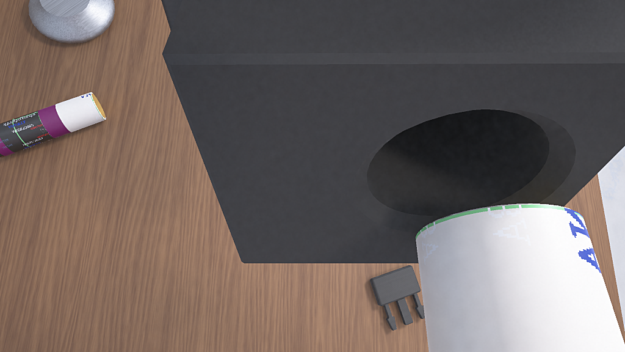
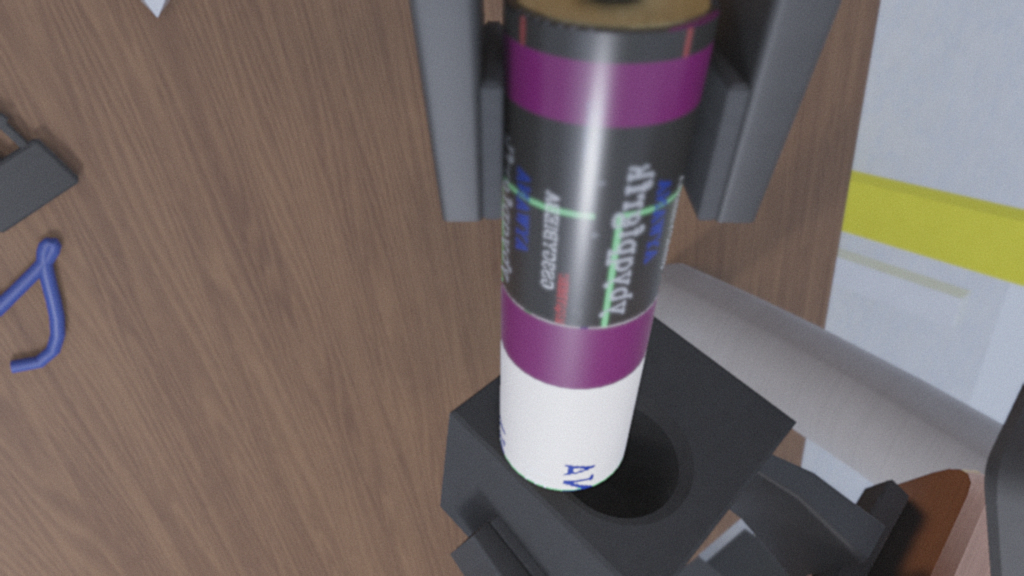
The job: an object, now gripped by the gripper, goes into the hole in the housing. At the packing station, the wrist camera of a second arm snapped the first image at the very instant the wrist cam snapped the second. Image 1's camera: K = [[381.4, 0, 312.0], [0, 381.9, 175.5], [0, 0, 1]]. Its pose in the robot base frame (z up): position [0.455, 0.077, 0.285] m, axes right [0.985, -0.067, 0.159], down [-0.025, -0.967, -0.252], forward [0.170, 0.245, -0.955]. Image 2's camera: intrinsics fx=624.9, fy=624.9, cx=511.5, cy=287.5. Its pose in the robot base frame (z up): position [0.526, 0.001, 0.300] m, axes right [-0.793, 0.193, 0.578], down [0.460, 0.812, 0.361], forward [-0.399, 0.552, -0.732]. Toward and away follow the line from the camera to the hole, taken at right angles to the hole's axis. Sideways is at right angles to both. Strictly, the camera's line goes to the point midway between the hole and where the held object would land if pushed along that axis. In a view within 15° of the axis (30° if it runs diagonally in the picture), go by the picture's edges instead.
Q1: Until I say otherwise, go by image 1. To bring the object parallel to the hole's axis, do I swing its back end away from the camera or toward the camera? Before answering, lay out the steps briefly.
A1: If it were straight, the object would be seen about 65° from end-on
It's seen about 73° from end-on
Its back end leans 73 - 65 = 8° away from the camera, so its tip points toward the camera
Final answer: Toward

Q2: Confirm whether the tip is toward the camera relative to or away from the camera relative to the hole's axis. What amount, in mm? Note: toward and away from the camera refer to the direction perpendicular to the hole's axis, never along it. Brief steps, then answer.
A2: Image 1: tip at (493, 230), hole at (456, 184)
Image 2: tip at (562, 436), hole at (619, 450)
Let g be the gap along the axis, d the offset away from image 1's camera, and s the offset to the right in image 1
s ≈ 2.7 mm
In image 1 it looks 7.3 mm out along the axis: 0.84 g + 0.53 d - 0.02 s = 7.3
In image 2 it looks -9.3 mm across the axis (right is positive): -0.98 d + 0.2 s = -9.3
Solving: g = 2.4 mm, d = 10.0 mm
Final answer: Away, 10.0 mm

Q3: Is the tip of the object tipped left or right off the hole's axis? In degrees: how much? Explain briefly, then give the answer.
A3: Tip at (493, 230)
10 mm back along its center line: (509, 306)
If it were straight, that would be at (515, 303)
The difference has a component of 6.9 px left
At about 8.74 px/mm, that's 6.9 / 8.74 = 0.8 mm
Its back end leans asin(0.8 / 10) = 5° that way, so its tip points right
Final answer: Right, 5 degrees

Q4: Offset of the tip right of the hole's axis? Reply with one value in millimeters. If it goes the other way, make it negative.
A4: 2.7
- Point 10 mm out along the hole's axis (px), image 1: (476, 259)
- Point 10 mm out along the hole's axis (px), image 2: (635, 420)
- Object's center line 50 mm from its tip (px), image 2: (590, 175)
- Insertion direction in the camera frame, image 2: [-0.13, 0.68, 0.72]
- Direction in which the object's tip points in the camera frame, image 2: [-0.01, 0.77, 0.64]
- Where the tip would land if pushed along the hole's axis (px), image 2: (559, 443)
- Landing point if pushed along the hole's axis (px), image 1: (488, 216)

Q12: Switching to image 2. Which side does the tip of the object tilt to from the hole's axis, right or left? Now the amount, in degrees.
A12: Right, 9 degrees
